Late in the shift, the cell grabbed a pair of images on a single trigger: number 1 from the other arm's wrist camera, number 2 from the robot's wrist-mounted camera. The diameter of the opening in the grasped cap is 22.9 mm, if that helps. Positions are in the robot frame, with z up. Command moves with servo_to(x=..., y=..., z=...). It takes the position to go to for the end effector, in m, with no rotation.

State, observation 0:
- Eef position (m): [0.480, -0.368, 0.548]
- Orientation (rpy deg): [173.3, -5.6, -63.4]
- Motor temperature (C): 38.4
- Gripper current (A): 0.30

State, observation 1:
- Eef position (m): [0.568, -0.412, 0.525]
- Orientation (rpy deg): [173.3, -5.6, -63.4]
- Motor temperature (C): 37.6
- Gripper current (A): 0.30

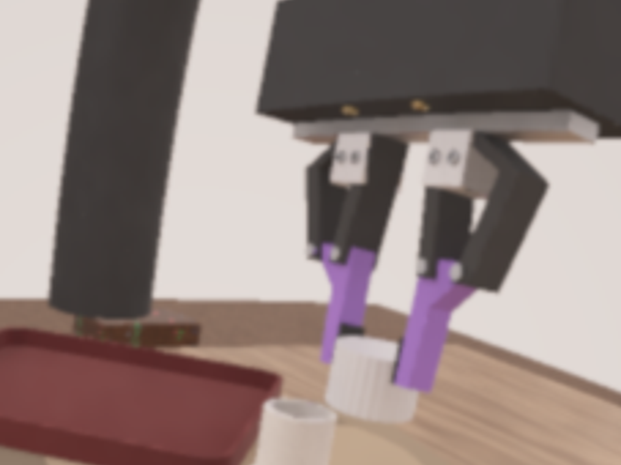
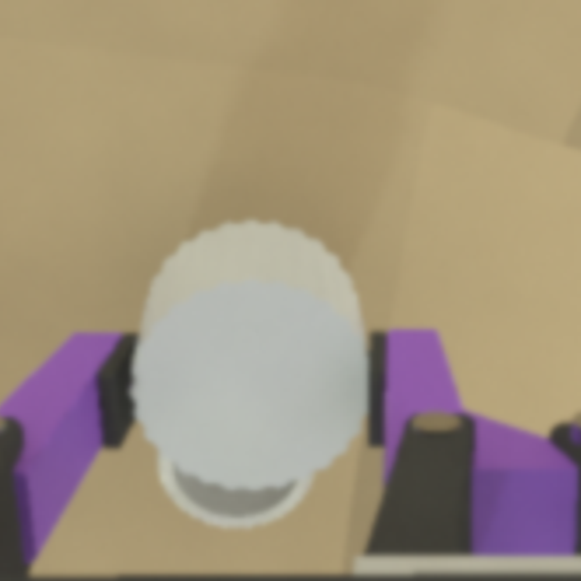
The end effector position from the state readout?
[0.568, -0.412, 0.525]
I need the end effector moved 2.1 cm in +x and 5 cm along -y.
servo_to(x=0.589, y=-0.462, z=0.525)
